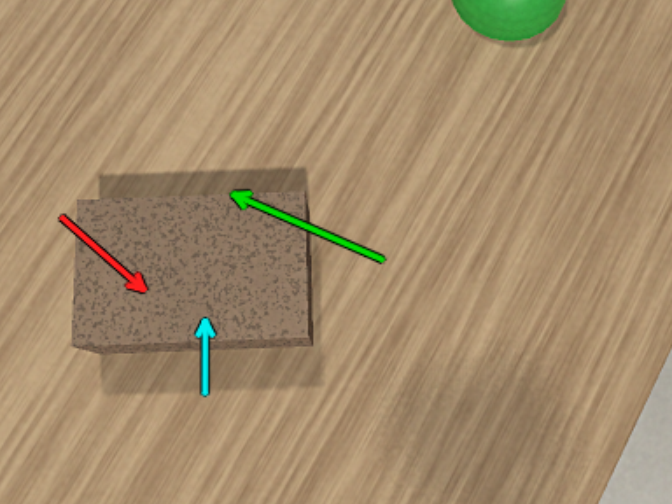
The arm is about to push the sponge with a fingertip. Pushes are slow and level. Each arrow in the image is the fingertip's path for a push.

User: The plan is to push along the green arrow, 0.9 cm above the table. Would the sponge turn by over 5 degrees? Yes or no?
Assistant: Yes

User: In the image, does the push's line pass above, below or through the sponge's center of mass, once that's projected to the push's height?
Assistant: Above it

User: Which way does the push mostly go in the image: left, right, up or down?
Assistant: left

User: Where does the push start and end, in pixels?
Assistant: From (382, 259) to (233, 194)
